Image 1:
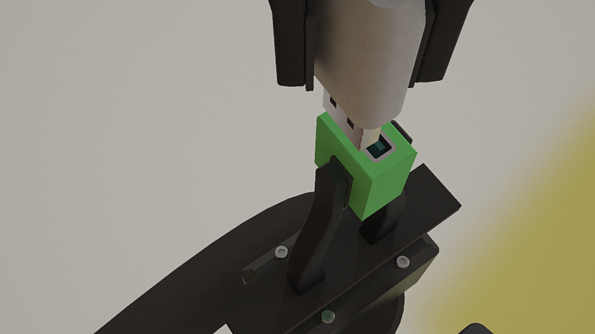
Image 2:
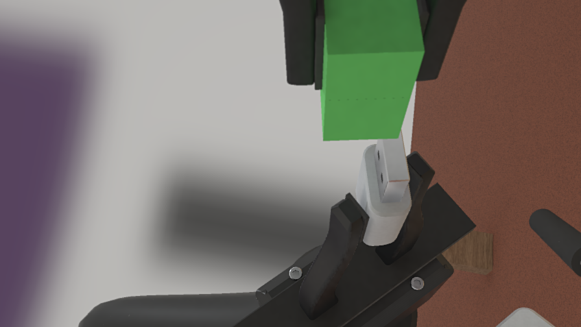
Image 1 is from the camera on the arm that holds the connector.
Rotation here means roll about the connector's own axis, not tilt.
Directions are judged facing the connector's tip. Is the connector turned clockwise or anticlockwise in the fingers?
clockwise
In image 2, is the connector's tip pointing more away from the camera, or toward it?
toward
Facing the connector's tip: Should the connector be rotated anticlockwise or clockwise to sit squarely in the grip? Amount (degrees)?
anticlockwise, 31.3°
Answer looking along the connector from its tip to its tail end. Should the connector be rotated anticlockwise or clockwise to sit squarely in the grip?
anticlockwise
